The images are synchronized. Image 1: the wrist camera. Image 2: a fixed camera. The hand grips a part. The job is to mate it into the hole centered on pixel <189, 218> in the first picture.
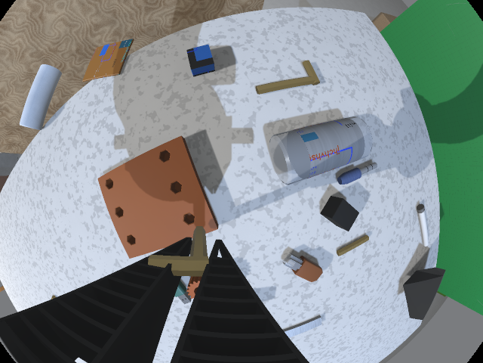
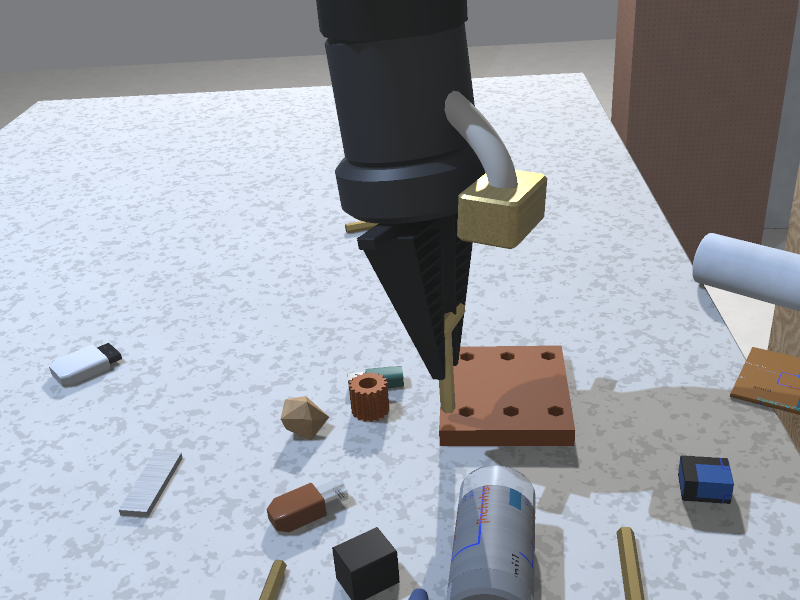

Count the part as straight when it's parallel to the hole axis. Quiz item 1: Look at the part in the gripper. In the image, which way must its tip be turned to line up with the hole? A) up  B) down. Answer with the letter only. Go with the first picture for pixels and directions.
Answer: A
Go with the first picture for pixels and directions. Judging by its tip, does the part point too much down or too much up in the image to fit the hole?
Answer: down
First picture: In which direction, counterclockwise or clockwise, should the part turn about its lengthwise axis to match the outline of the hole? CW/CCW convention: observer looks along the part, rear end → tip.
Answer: Counterclockwise
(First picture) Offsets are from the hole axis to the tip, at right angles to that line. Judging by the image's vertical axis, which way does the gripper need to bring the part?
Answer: Up
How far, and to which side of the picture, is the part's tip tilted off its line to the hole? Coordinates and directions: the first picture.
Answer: 8° to the left
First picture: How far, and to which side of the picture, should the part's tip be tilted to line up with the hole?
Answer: 8° to the right
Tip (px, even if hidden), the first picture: (199, 230)
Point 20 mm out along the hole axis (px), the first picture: (183, 225)
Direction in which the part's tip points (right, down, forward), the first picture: [-0.21, 0.01, 0.98]
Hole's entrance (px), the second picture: (466, 411)
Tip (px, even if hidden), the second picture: (448, 409)
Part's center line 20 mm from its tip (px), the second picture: (446, 385)
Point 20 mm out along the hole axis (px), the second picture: (465, 384)
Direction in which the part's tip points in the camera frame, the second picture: [0.08, 0.79, 0.61]
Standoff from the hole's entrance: 6.0 mm
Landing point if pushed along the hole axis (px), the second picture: (448, 417)
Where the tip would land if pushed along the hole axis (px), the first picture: (200, 228)
